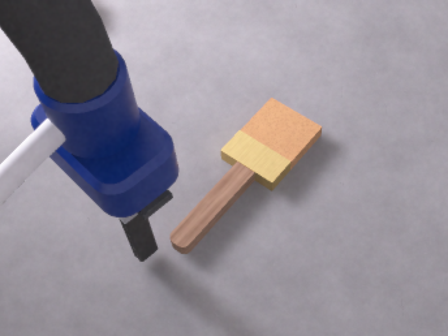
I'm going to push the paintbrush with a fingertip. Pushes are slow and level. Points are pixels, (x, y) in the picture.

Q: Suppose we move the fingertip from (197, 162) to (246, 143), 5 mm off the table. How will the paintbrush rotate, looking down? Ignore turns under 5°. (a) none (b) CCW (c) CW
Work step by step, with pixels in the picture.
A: In the picture, it goes mostly right.
The center of mass is at (251, 164).
The push's line passes above the center of mass.
Pushing right, above the center of mass, turns it clockwise.
Answer: c
